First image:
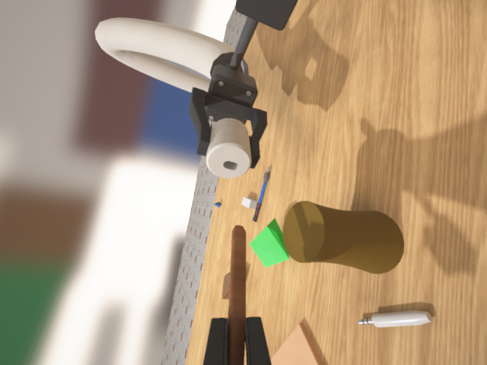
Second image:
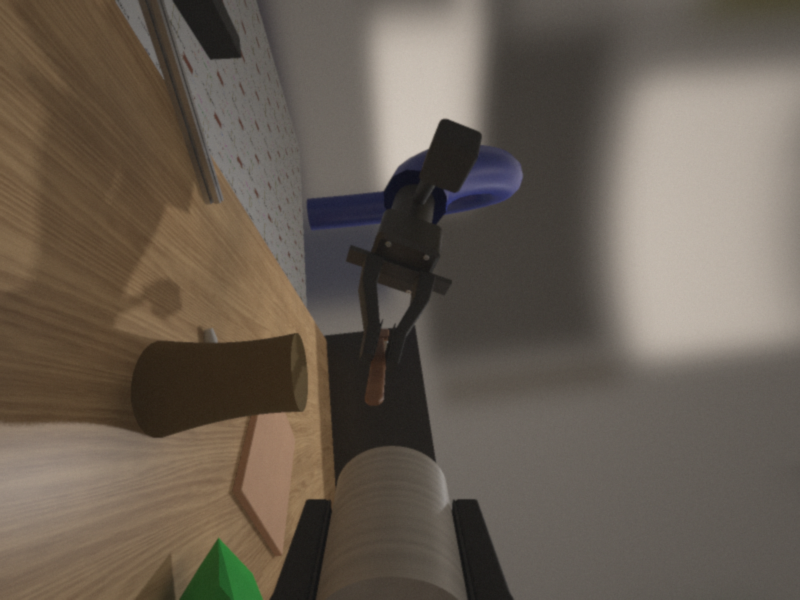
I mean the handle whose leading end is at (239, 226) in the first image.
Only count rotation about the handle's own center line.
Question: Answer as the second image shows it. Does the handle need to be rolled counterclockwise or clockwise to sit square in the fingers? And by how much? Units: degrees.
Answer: 20.4° clockwise
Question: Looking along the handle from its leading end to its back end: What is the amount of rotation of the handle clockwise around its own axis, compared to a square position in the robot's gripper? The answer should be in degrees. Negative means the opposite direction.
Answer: -20.4
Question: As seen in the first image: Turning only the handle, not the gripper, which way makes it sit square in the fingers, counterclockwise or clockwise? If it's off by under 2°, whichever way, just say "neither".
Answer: counterclockwise
